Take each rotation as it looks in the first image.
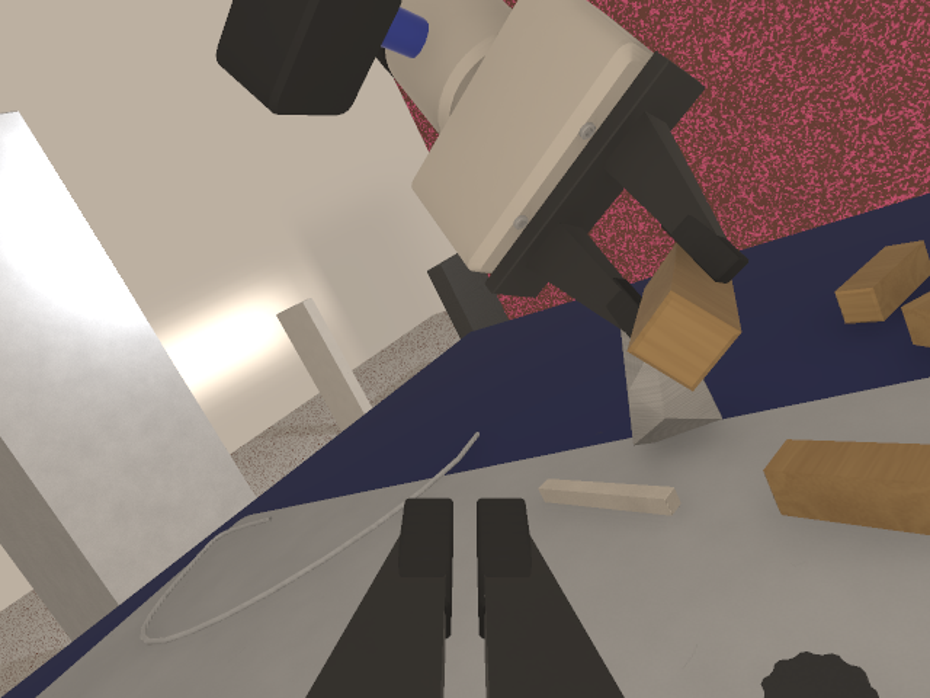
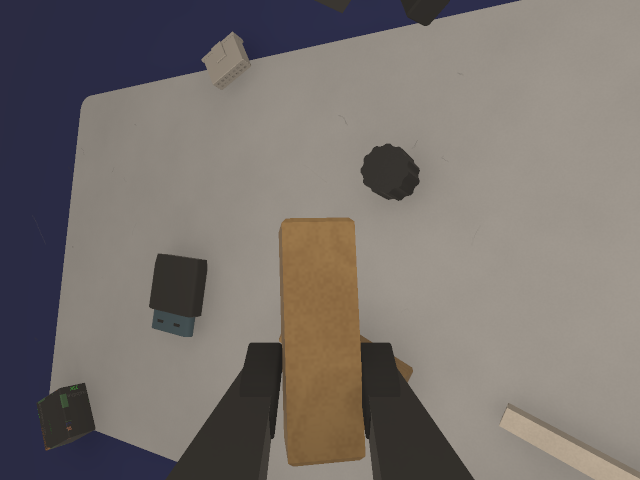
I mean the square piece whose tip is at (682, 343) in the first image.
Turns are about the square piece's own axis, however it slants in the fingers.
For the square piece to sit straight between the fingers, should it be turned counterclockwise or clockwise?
Clockwise
